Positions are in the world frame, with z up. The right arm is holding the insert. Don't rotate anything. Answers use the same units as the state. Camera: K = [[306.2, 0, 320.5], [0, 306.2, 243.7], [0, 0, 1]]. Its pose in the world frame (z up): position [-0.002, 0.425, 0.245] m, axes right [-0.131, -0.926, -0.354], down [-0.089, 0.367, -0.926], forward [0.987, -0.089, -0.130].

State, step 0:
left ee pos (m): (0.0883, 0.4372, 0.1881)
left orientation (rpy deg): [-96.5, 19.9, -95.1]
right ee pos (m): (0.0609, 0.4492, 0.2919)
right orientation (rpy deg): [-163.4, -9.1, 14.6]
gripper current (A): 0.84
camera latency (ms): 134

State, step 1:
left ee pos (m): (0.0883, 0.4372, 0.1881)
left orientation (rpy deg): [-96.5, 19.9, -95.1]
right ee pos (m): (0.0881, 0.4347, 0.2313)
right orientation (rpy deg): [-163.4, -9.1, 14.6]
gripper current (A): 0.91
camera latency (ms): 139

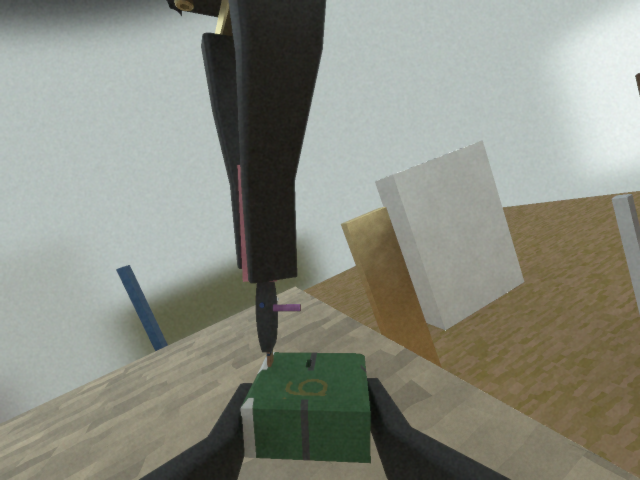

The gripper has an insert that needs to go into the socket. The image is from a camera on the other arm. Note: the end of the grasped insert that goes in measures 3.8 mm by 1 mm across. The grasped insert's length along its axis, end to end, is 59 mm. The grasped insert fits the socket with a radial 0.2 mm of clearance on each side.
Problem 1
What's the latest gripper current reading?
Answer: 0.91 A
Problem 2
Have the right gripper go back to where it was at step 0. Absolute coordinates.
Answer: (0.0609, 0.4492, 0.2919)
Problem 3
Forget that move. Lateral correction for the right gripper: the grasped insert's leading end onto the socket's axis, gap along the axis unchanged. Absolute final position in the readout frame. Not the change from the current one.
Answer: (0.0866, 0.4238, 0.2275)
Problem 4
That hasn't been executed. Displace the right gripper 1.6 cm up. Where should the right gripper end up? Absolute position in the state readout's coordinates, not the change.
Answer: (0.0881, 0.4347, 0.2473)
